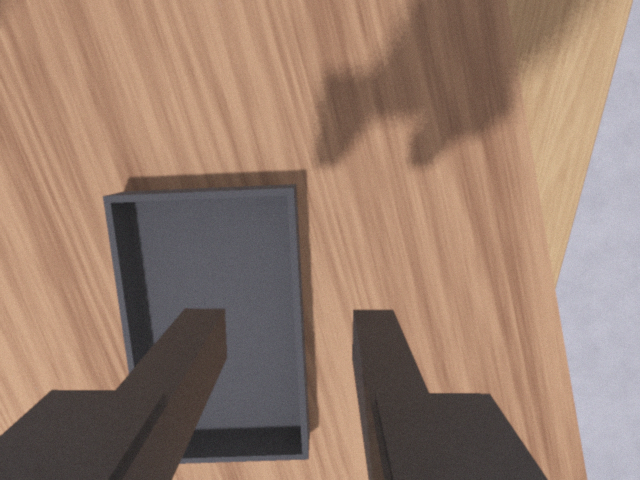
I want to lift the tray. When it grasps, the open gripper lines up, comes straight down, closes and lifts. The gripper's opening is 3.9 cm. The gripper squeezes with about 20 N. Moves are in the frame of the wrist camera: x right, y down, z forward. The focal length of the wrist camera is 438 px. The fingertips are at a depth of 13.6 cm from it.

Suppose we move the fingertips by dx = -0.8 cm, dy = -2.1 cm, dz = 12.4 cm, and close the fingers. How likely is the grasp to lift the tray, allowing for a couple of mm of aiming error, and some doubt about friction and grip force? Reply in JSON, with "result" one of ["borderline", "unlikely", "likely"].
{"result": "borderline"}
